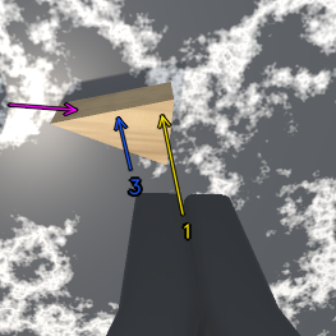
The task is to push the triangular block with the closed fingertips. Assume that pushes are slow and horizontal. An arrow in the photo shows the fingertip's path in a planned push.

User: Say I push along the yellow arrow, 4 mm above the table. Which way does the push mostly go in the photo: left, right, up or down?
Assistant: up

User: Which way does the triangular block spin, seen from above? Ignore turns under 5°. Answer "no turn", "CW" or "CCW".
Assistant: CCW
